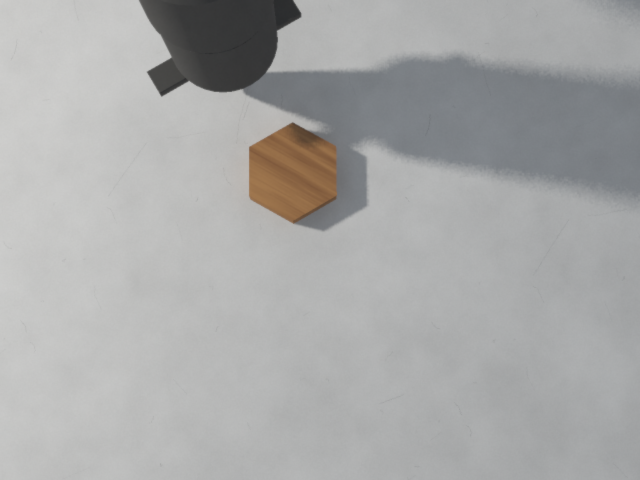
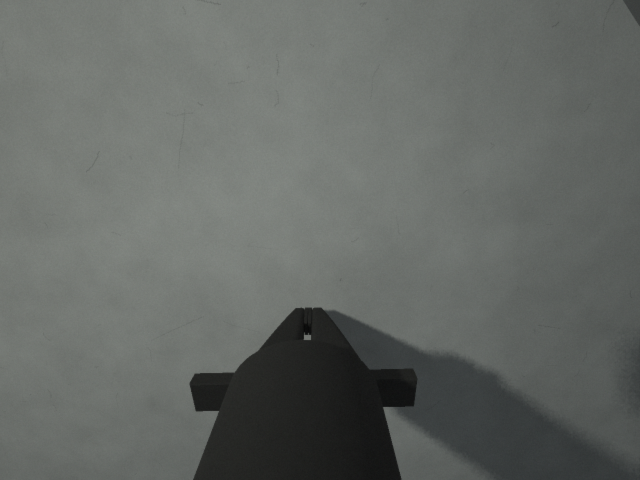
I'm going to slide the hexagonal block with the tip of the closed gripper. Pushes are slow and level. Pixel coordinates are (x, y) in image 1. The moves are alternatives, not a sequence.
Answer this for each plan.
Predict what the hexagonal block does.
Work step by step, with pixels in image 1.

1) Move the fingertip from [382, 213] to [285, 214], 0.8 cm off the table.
Center of mass: [293, 173]
Looking along the push, its line passes 2.6 cm left of the center of mass.
Pushing on the left turns it clockwise.
Answer: It slides, and turns clockwise by about 20° (seen from above).

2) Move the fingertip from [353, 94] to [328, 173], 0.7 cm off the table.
Center of mass: [293, 173]
Looking along the push, its line passes 2.1 cm left of the center of mass.
Pushing on the left turns it clockwise.
Answer: It slides, and turns clockwise by about 30° (seen from above).
